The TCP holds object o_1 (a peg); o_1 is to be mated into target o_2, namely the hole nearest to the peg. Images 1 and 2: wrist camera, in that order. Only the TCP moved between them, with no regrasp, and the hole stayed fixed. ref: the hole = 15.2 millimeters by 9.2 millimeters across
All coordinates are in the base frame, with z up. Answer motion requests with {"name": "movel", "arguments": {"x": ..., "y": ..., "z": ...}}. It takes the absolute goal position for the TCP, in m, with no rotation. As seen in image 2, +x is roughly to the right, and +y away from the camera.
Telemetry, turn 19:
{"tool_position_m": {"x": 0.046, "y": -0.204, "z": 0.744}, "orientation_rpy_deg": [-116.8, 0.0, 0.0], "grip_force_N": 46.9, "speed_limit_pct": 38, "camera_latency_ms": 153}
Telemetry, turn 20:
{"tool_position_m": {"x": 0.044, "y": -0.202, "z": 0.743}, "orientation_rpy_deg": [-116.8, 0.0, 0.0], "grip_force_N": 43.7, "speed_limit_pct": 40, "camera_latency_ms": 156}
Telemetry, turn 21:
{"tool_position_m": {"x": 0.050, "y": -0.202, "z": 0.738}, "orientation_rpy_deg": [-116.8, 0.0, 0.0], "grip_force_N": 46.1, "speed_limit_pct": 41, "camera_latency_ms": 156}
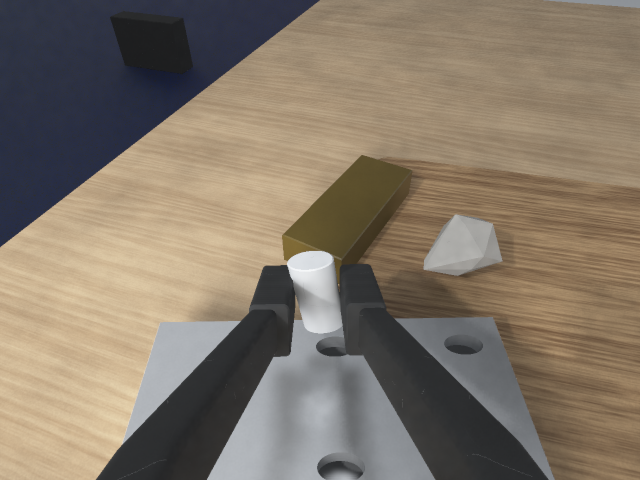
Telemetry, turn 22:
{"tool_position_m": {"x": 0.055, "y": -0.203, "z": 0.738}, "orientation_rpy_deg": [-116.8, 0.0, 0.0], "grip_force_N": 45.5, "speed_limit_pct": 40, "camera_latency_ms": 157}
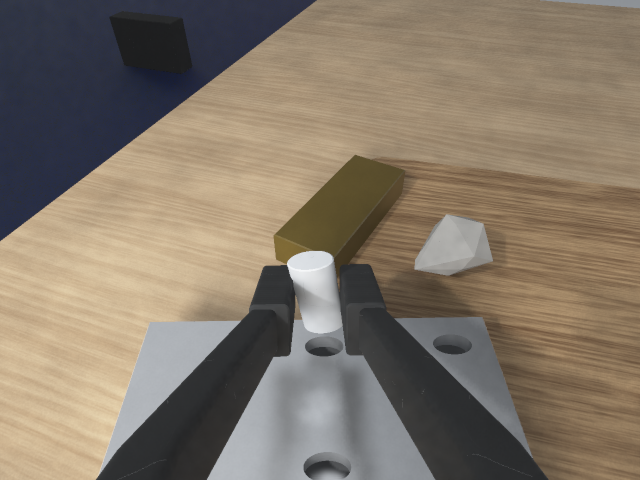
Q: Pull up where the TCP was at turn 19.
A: {"x": 0.046, "y": -0.204, "z": 0.744}
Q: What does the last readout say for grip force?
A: 45.5 N
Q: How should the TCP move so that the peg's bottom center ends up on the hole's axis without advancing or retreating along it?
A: {"name": "movel", "arguments": {"x": 0.055, "y": -0.204, "z": 0.738}}
